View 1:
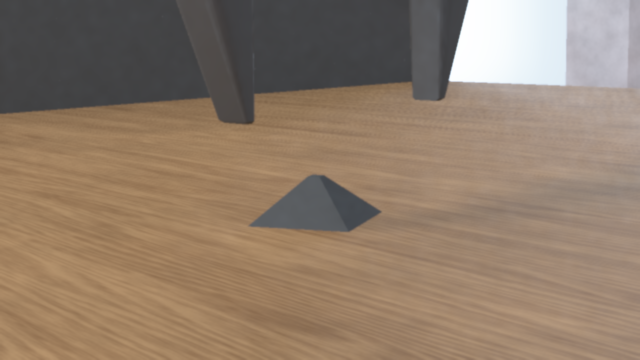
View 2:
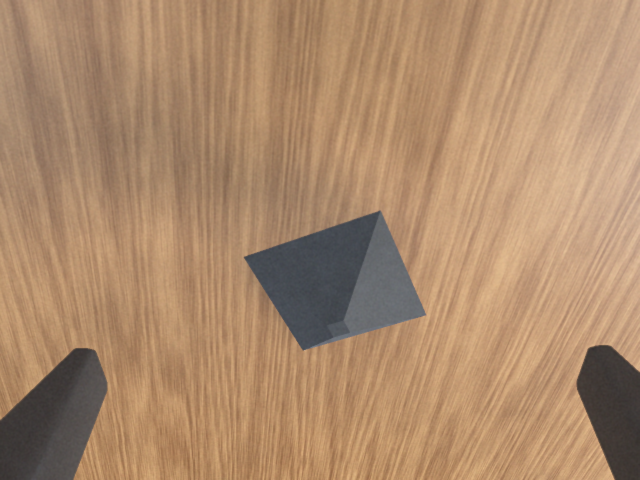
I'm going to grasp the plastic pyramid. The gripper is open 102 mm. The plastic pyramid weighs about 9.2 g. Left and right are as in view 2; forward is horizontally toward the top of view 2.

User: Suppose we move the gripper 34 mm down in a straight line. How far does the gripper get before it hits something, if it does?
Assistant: All the way
